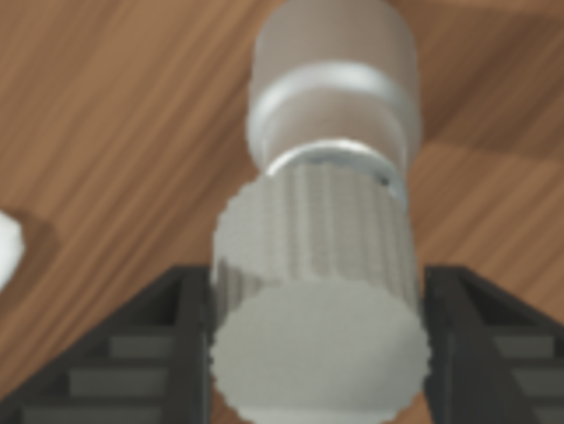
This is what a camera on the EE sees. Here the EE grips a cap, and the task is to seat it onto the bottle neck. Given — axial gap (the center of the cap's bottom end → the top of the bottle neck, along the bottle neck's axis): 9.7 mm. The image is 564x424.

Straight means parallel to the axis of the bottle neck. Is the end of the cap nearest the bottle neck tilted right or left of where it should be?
left
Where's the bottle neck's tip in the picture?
(333, 205)
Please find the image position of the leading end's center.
(312, 244)
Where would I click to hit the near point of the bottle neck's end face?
(334, 145)
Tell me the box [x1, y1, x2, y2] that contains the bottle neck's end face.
[261, 145, 405, 261]
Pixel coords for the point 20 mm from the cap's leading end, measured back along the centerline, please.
(319, 344)
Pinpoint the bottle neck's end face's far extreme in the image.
(332, 261)
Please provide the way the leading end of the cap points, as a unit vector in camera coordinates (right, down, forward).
[0.00, -0.56, 0.83]
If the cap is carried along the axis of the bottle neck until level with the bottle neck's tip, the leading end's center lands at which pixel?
(314, 200)
